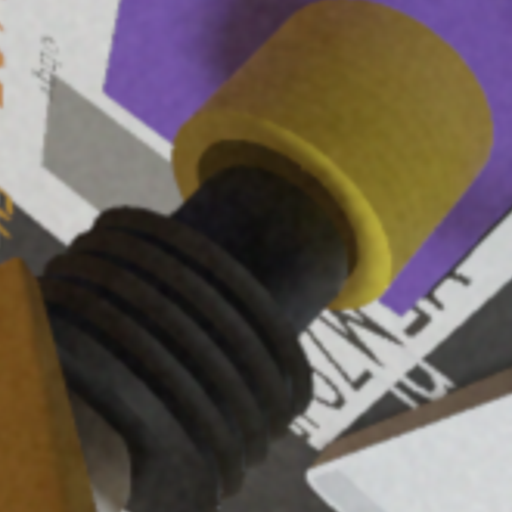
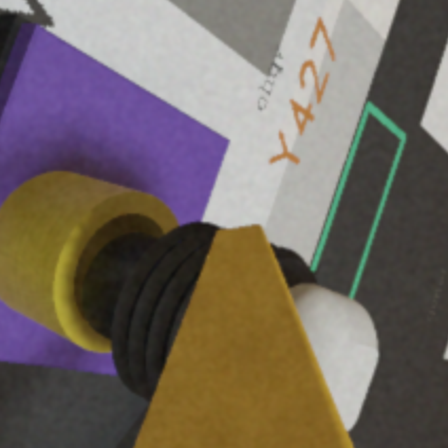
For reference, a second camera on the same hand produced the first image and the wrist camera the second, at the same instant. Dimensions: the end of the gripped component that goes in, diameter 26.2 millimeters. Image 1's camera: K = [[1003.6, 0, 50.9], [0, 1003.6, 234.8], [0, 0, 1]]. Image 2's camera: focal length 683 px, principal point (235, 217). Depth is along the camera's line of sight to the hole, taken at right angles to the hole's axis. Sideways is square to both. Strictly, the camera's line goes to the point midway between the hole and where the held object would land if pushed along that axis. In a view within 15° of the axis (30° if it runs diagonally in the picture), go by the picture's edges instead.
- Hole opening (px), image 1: (273, 215)
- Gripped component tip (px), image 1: (276, 230)
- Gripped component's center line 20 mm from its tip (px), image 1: (195, 315)
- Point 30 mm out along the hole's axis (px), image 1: (154, 346)
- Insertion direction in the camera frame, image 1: [0.66, -0.64, 0.38]
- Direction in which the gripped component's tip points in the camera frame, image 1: [0.68, -0.62, 0.40]
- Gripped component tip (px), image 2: (124, 283)
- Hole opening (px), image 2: (124, 273)
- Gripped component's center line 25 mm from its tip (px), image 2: (199, 317)
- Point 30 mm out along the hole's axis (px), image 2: (213, 308)
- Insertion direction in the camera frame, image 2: [-0.74, -0.21, 0.64]
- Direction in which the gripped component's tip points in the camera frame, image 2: [-0.75, -0.24, 0.62]
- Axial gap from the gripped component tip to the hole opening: 3.3 mm
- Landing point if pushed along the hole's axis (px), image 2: (115, 279)
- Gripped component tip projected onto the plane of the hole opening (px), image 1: (289, 216)
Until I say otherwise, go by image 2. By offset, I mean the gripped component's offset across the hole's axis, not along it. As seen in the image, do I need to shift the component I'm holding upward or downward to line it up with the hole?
upward
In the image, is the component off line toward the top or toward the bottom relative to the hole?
Toward the bottom
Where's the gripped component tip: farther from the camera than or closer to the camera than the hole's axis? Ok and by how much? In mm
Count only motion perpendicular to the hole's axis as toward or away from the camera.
2.1 mm closer
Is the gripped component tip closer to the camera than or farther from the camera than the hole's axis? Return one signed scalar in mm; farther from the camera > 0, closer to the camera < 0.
-2.1
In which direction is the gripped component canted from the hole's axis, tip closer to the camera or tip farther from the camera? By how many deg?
1.5° closer
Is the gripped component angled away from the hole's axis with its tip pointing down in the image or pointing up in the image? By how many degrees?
1.3° up
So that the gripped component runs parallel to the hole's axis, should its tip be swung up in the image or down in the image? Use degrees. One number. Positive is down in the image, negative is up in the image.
1.3
